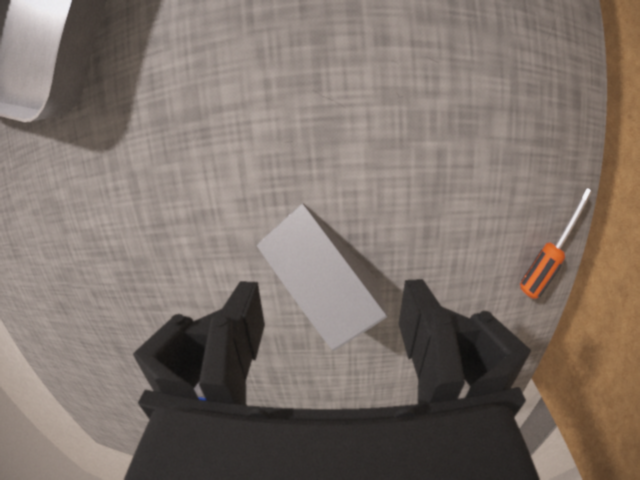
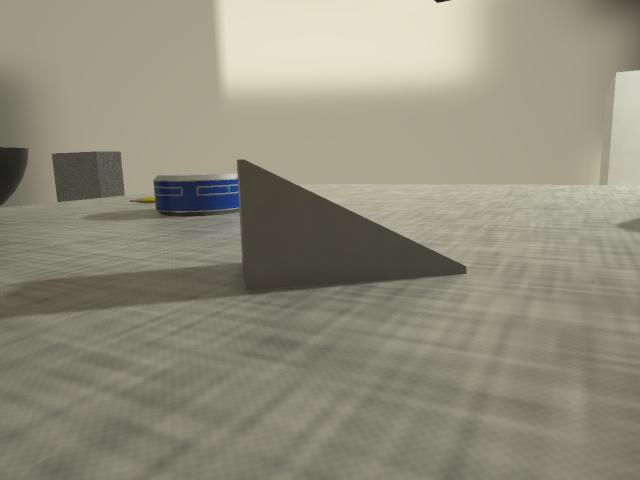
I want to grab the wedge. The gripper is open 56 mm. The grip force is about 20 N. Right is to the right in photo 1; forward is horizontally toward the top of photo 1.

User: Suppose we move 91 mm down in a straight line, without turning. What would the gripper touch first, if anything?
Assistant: Nothing
